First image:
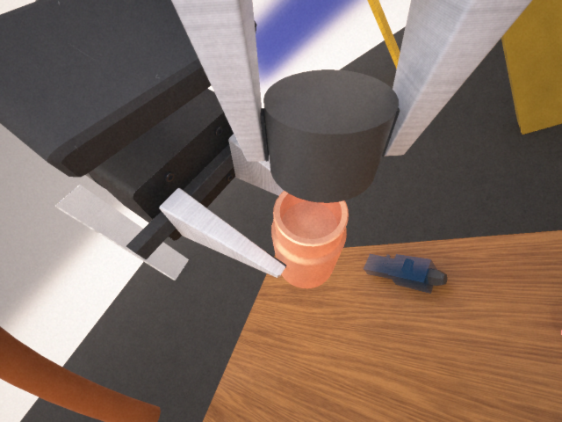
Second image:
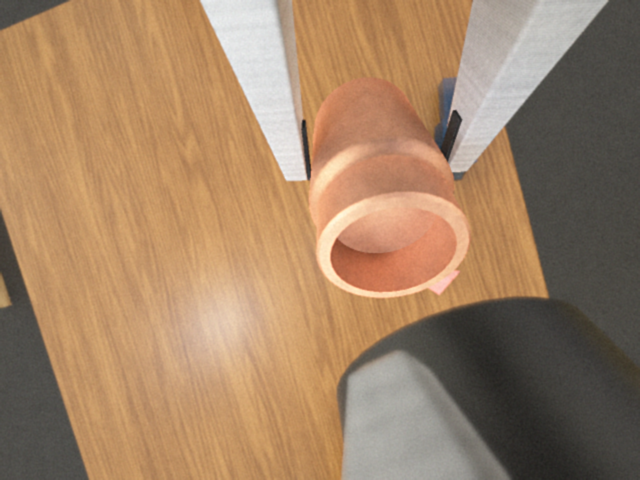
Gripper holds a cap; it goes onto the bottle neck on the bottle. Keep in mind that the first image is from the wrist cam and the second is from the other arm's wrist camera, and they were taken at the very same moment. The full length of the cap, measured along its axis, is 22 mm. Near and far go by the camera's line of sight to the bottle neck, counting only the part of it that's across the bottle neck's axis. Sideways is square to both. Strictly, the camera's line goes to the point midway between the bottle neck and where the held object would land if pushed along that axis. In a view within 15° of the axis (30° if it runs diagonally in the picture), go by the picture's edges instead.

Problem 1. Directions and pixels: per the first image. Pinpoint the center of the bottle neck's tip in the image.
x=310, y=210

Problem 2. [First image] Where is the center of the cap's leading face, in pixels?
x=321, y=164

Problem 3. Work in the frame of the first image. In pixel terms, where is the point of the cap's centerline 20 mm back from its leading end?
x=328, y=104

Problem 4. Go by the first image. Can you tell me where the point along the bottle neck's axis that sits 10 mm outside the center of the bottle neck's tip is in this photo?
x=312, y=196

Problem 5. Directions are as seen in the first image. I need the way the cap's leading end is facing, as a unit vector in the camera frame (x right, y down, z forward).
[0.04, 0.63, 0.77]

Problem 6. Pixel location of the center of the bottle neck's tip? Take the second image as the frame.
x=391, y=256

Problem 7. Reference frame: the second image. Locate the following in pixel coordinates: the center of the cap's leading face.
x=454, y=373

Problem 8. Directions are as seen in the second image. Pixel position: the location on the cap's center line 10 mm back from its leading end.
x=499, y=464

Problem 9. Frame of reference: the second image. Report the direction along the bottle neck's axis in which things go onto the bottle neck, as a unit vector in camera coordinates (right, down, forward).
[0.01, -0.70, 0.71]

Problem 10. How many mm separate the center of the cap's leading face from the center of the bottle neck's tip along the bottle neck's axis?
22.0 mm

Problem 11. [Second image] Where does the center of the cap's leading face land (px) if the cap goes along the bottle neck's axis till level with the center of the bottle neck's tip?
x=417, y=255

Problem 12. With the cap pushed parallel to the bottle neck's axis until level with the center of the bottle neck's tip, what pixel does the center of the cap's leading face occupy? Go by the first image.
x=316, y=201

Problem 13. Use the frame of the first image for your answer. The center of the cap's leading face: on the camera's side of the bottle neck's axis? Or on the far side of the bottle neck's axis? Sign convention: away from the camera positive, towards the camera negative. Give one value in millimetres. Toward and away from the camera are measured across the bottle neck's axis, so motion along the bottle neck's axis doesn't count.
4.5

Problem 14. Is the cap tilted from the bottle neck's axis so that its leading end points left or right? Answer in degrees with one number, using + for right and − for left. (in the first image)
1

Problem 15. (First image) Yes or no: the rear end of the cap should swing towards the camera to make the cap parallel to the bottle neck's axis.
Yes

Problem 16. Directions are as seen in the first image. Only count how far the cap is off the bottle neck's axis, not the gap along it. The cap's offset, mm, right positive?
1.9 mm

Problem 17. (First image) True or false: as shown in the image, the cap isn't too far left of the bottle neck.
True

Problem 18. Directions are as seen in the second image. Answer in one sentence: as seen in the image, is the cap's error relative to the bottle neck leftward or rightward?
Its error is rightward.

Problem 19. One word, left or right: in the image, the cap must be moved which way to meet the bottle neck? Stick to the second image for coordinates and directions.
left
